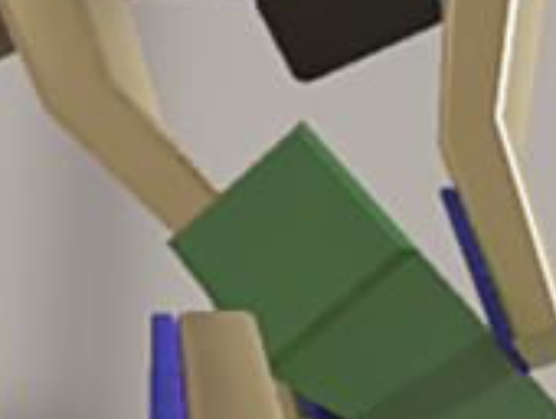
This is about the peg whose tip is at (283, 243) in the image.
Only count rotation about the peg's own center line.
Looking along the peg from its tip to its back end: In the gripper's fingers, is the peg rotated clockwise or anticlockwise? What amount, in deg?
20° anticlockwise
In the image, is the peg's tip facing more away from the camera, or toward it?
toward
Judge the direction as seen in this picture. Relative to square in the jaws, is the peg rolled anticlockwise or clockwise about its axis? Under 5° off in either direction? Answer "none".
anticlockwise
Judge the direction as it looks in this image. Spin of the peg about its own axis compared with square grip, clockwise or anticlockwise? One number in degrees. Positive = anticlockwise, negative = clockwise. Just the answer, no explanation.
+20
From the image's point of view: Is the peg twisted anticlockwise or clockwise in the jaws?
anticlockwise
